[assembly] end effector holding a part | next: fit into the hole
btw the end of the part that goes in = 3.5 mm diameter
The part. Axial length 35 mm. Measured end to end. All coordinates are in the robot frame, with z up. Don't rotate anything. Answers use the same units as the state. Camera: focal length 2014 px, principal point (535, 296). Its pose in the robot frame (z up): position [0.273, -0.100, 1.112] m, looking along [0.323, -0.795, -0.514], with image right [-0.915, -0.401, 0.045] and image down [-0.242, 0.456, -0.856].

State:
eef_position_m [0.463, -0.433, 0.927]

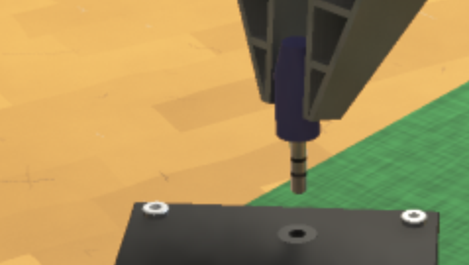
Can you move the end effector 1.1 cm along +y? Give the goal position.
[0.463, -0.422, 0.927]
